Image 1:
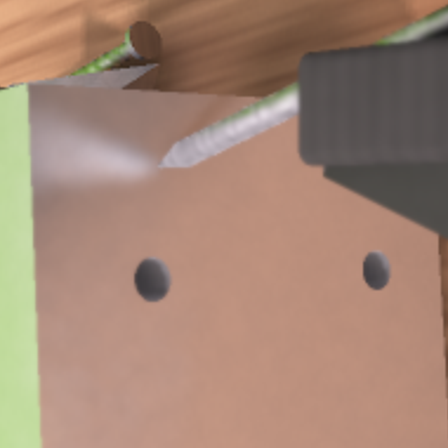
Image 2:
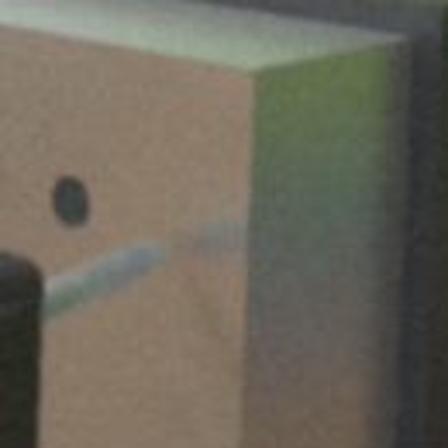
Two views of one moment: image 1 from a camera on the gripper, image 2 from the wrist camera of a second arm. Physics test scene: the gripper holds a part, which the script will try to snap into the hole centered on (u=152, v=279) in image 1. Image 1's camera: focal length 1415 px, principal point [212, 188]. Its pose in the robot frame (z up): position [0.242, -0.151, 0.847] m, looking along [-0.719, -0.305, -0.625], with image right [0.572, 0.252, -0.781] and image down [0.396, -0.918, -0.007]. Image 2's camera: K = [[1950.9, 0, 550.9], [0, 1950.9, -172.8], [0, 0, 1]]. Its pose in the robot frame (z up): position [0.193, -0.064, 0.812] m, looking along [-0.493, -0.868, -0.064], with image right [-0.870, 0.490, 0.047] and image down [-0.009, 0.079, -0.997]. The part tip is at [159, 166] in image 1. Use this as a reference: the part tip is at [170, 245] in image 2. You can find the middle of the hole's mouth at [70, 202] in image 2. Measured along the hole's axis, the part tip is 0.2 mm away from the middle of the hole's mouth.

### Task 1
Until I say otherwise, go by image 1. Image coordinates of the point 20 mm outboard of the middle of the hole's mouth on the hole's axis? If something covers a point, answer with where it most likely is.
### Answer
[311, 270]
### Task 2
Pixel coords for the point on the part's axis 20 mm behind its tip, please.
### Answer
[313, 90]
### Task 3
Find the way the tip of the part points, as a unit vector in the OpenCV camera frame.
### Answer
[-0.61, 0.28, 0.74]
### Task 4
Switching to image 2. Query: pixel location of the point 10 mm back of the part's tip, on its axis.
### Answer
[83, 285]
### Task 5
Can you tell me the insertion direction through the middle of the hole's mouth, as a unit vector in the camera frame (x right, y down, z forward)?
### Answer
[0.54, -0.03, 0.84]
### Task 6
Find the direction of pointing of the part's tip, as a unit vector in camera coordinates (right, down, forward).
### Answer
[0.36, -0.05, 0.93]
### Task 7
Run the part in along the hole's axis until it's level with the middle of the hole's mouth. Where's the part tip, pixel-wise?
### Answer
[172, 244]
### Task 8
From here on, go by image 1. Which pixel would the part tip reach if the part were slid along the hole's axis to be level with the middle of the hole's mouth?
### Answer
[158, 166]
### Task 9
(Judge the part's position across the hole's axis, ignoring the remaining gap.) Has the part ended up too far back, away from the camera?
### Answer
Yes
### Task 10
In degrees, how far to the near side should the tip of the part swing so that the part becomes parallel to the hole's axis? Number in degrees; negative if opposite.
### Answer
-1
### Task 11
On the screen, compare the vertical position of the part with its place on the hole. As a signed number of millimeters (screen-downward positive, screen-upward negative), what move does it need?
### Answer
+9.6 mm
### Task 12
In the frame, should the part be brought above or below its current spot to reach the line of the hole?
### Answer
Below
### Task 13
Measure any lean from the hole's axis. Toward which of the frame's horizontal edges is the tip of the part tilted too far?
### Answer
Toward the bottom edge
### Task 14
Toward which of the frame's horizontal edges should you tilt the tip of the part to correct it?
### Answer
Toward the top edge
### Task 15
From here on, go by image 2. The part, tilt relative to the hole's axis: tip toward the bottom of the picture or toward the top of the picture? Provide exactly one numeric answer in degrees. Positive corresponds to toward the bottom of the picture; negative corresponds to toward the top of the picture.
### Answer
-5
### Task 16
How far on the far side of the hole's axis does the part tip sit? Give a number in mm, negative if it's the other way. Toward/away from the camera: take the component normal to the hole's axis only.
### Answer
-8.6
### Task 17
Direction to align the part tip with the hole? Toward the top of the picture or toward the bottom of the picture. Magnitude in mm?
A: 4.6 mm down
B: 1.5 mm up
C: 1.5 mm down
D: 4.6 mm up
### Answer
D
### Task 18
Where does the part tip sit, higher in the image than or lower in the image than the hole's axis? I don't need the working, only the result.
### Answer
Lower
